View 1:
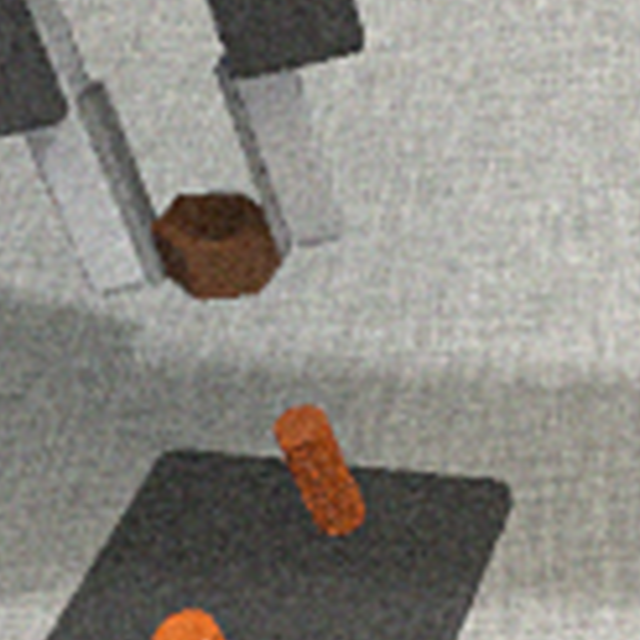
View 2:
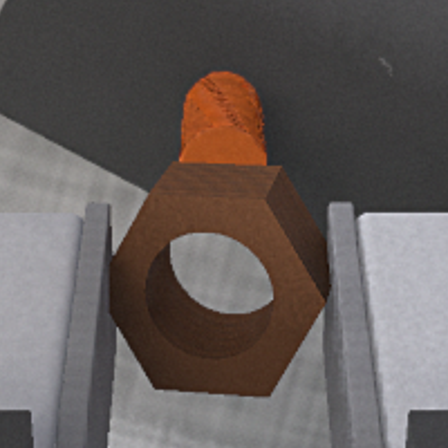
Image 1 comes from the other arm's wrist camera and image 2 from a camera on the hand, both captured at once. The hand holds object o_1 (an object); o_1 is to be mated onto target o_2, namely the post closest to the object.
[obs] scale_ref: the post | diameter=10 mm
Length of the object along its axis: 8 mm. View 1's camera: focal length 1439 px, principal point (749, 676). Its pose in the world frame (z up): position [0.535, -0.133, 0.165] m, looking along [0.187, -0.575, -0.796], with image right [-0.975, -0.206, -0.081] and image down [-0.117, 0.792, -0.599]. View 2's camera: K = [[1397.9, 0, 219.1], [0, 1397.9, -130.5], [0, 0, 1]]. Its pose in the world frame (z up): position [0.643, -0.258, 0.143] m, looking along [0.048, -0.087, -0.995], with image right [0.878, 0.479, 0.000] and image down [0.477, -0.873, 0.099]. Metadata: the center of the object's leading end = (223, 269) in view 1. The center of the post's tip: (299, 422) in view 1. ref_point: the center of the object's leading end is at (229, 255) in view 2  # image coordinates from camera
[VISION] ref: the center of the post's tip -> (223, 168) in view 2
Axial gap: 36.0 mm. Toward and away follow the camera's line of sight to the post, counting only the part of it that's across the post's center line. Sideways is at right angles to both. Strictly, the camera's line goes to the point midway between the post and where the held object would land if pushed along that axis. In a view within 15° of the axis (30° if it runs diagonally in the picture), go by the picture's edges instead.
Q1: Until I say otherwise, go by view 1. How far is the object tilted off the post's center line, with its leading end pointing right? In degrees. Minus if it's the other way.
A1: -12
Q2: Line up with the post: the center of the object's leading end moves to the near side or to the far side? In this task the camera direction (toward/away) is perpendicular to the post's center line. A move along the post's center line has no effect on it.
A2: far side
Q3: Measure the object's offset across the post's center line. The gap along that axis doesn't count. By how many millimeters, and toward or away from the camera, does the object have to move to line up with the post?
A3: 4 mm away from the camera.
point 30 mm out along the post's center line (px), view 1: (238, 284)
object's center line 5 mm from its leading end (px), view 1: (218, 241)
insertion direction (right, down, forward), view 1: [0.08, 0.60, 0.80]
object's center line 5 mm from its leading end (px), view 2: (217, 278)
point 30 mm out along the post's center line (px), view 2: (224, 274)
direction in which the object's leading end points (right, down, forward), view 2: [0.20, -0.11, 0.97]
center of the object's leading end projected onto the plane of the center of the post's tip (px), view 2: (227, 132)
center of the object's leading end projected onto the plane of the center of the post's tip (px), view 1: (299, 438)
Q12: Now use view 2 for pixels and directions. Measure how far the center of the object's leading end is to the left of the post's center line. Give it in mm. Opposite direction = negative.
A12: -1
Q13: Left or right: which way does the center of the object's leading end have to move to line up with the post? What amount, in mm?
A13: left, 1 mm
